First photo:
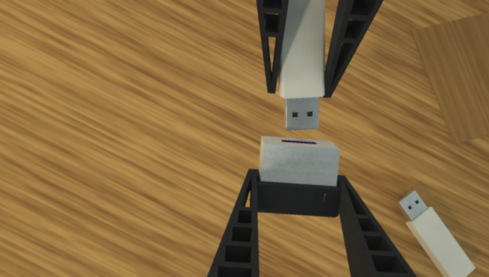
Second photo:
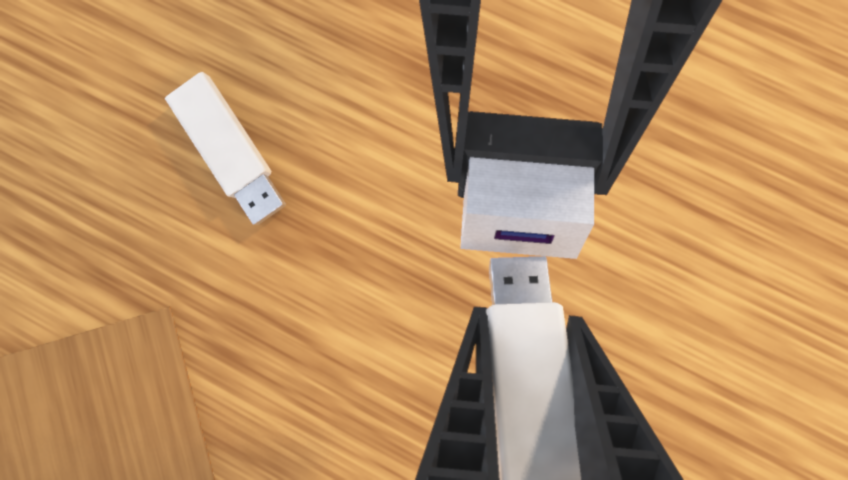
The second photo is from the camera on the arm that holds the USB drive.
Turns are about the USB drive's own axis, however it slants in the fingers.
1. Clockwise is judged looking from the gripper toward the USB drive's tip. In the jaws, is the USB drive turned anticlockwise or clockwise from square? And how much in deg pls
anticlockwise, 3°

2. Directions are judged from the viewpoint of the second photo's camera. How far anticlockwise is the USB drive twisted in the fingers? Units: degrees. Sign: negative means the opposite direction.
3
